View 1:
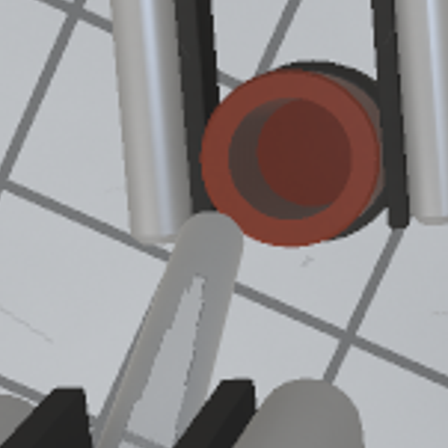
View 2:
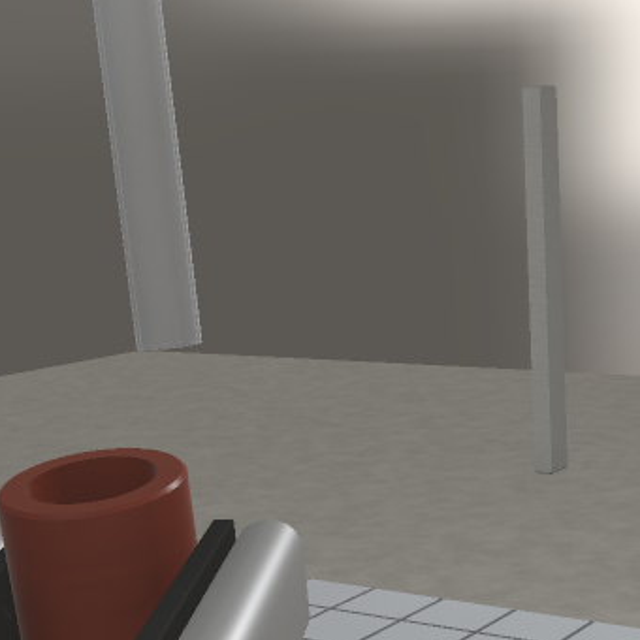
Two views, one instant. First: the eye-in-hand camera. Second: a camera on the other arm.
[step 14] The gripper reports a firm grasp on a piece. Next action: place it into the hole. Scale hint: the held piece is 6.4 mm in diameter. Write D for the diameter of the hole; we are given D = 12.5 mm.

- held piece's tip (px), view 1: (210, 243)
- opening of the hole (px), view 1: (290, 158)
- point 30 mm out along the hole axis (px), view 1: (262, 167)
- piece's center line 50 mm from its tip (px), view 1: (163, 394)
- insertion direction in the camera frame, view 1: [-0.07, -0.04, 1.00]
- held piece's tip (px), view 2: (169, 345)
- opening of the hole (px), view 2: (92, 479)
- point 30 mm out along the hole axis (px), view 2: (42, 171)
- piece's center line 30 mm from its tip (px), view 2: (131, 38)
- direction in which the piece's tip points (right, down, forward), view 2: [0.09, 0.99, 0.13]
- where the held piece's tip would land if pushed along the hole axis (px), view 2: (183, 448)
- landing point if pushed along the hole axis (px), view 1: (223, 236)

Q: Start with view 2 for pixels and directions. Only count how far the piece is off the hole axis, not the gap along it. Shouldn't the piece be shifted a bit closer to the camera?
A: Yes

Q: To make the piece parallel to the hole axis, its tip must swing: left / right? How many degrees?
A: right, 1°

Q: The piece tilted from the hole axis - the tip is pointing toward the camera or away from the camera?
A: toward

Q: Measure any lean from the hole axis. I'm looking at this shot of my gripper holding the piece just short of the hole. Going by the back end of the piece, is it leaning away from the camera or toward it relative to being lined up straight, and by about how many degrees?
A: Away from the camera, 10°

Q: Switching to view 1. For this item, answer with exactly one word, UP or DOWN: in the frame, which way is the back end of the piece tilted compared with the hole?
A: DOWN

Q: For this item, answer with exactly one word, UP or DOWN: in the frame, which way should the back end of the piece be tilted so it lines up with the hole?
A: UP
